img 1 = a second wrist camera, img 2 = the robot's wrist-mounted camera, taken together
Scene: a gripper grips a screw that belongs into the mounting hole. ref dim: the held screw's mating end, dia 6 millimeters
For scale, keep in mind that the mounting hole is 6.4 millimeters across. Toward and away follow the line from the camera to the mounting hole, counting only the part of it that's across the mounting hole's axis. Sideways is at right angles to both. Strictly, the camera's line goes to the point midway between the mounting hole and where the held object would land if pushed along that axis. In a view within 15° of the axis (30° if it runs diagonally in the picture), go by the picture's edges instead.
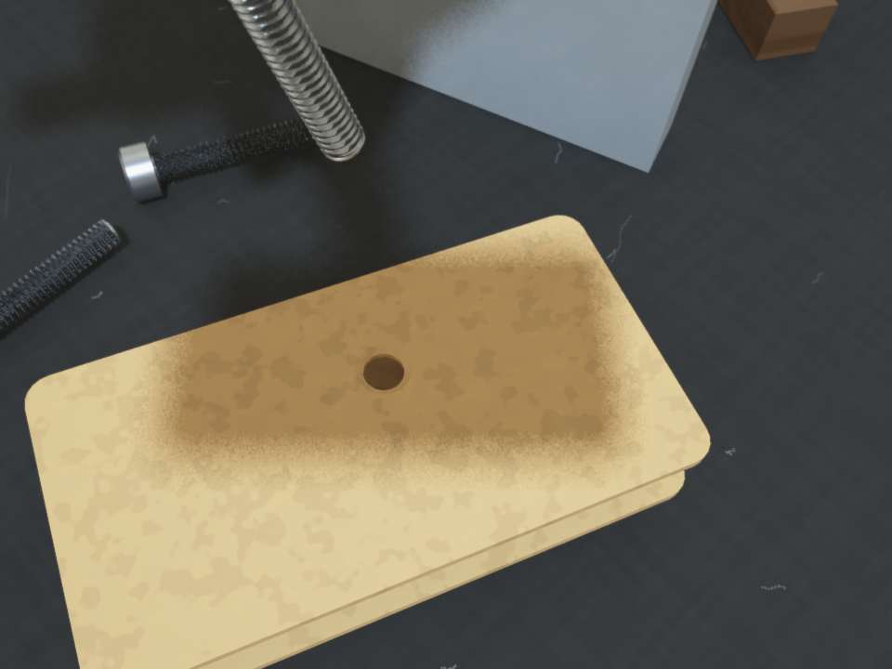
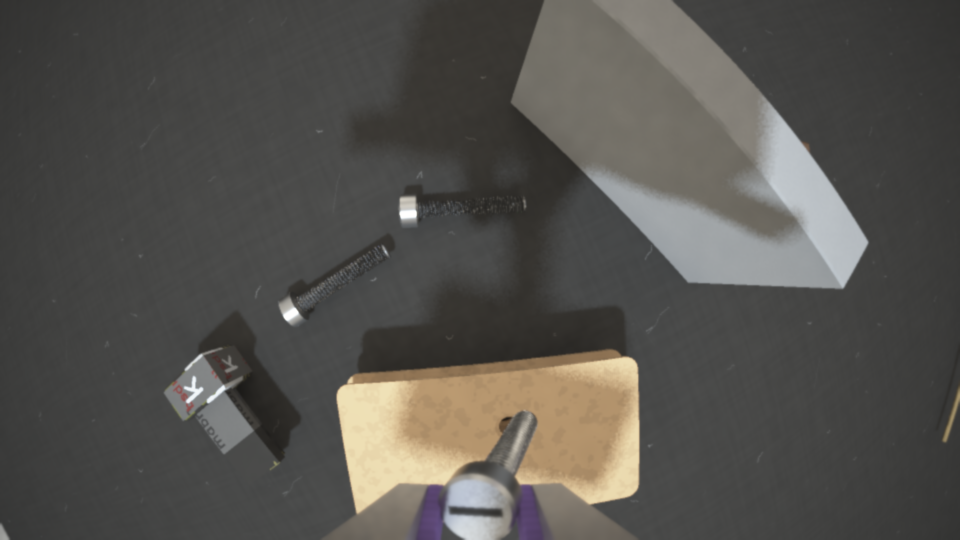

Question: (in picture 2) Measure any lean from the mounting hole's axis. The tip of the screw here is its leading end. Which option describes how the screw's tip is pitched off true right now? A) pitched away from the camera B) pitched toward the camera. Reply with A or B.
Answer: A

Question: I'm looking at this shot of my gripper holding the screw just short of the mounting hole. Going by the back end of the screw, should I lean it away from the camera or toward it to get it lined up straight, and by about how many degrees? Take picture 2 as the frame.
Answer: Away from the camera, 7°

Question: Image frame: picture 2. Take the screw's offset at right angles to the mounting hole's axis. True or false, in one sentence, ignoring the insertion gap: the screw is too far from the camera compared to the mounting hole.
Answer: False, it is not too far from the camera.

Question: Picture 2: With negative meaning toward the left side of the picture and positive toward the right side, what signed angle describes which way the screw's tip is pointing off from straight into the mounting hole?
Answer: +16°
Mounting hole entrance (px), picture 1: [383, 369]
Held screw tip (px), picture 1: [344, 143]
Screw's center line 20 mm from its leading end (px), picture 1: [279, 31]
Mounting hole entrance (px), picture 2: [509, 427]
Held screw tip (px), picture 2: [525, 422]
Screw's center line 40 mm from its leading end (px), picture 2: [478, 505]
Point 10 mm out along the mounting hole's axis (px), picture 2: [513, 438]
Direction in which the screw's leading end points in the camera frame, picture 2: [0.25, 0.01, 0.97]
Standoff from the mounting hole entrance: 36.2 mm
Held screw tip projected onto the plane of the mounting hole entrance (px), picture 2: [507, 384]
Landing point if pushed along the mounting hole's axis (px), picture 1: [355, 298]
